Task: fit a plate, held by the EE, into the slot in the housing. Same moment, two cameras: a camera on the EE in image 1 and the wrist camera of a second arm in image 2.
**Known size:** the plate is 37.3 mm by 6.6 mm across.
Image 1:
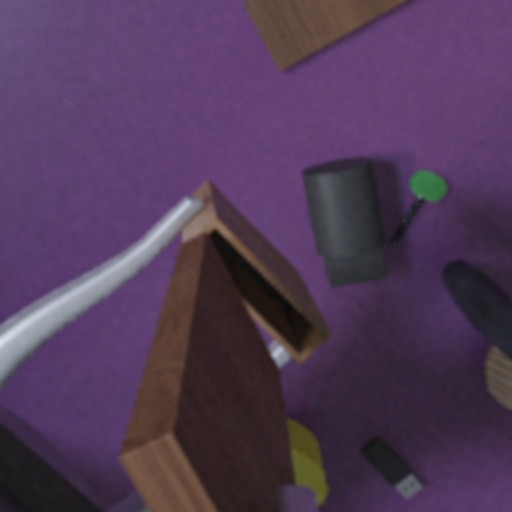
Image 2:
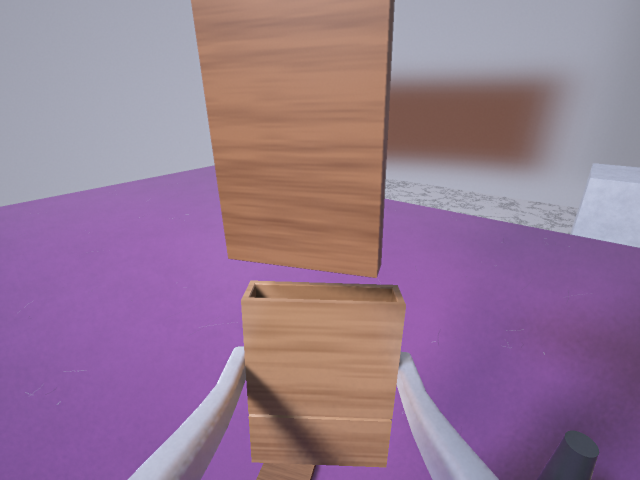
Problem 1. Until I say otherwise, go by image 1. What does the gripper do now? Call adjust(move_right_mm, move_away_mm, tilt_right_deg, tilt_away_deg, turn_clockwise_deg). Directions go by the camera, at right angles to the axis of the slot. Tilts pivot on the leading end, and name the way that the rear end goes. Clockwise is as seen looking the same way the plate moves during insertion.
adjust(7.3, 2.0, 4, 1, -17)
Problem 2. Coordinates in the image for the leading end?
(230, 307)
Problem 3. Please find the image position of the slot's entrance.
(259, 292)
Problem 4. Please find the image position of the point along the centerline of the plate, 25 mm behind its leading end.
(230, 349)
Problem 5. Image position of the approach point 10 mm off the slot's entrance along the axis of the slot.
(263, 306)
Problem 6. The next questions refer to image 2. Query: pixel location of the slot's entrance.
(323, 292)
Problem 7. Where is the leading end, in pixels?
(302, 262)
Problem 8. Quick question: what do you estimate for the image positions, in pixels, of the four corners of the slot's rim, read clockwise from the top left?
(255, 283), (392, 287), (397, 301), (249, 297)
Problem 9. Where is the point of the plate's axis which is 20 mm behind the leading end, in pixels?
(298, 180)
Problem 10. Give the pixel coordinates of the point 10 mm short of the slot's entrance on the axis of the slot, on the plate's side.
(324, 257)
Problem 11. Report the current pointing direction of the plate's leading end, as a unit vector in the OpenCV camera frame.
[0.02, 0.92, 0.39]
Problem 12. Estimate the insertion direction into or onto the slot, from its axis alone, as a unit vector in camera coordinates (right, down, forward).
[-0.02, 0.94, 0.34]
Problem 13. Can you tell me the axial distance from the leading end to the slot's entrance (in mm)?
11
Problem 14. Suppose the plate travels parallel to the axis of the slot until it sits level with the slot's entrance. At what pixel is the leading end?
(302, 301)
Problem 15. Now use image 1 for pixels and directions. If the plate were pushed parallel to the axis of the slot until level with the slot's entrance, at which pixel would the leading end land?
(228, 292)
